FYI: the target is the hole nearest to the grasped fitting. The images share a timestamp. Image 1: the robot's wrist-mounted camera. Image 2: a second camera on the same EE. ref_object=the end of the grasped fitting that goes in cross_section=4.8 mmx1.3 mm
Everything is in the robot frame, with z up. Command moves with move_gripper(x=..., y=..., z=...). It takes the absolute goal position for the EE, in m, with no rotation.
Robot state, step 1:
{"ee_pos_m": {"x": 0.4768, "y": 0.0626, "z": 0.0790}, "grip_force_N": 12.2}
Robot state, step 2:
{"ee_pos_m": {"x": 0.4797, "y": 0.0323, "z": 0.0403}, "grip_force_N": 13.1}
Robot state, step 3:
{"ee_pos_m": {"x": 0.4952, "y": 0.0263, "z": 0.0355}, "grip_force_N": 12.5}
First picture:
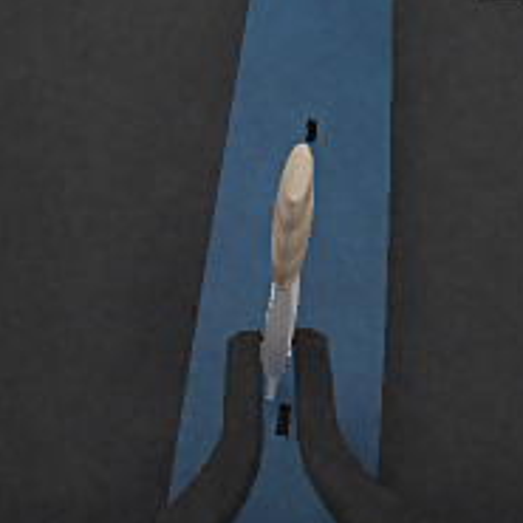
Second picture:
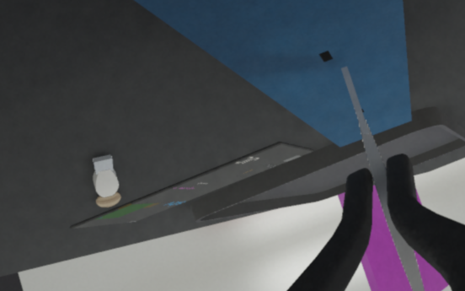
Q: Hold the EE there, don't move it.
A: move_gripper(x=0.4952, y=0.0263, z=0.0355)
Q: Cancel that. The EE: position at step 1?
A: {"x": 0.4768, "y": 0.0626, "z": 0.0790}
